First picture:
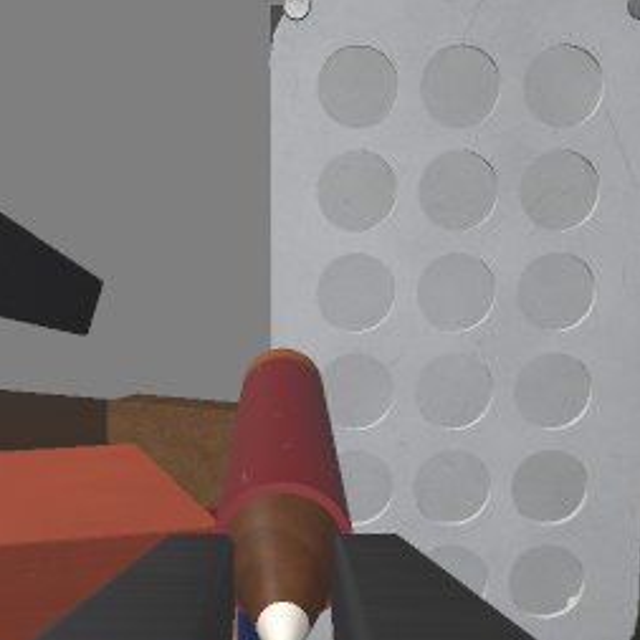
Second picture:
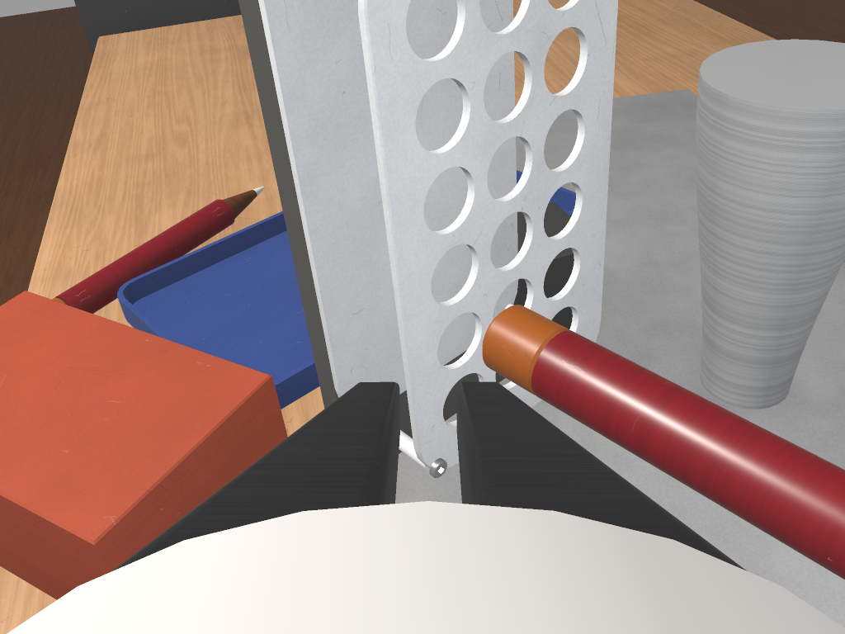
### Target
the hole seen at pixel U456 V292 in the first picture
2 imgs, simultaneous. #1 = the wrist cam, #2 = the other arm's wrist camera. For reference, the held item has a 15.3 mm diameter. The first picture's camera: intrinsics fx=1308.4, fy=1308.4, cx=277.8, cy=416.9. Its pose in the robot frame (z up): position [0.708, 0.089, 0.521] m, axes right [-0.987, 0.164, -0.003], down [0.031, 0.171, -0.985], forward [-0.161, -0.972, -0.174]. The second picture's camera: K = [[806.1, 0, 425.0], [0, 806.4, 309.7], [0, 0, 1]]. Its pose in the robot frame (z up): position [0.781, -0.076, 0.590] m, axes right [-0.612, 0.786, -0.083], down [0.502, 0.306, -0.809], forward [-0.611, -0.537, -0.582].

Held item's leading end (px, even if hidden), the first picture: (282, 387)
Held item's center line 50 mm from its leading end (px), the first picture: (282, 436)
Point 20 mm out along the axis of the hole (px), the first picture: (469, 300)
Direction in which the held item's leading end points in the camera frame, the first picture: [0.00, -0.17, 0.98]
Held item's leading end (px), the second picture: (503, 335)
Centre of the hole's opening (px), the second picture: (510, 169)
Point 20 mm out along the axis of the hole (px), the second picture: (572, 192)
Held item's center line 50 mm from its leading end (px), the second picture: (710, 449)
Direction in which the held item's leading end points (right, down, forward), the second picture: [-0.67, -0.38, 0.63]
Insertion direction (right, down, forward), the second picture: [-0.67, -0.38, 0.63]
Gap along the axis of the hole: 31.7 mm
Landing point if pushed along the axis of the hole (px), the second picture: (407, 282)
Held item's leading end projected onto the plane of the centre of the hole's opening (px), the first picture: (282, 364)
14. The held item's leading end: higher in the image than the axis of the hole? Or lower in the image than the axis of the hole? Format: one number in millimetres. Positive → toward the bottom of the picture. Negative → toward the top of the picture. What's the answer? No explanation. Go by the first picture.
+15.5
